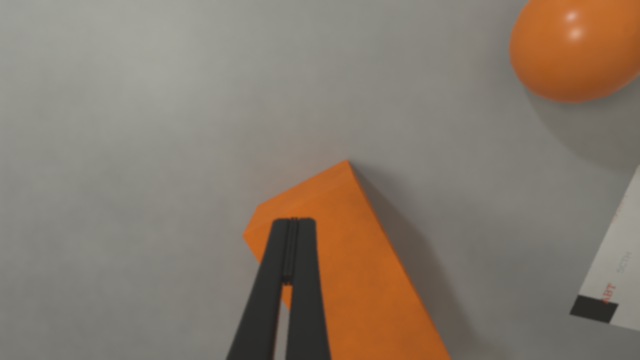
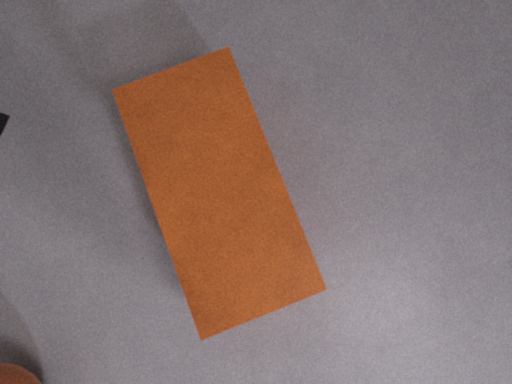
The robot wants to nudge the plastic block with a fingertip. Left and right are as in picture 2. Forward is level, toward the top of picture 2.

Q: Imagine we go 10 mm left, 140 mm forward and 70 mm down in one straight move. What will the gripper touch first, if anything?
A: The plastic block
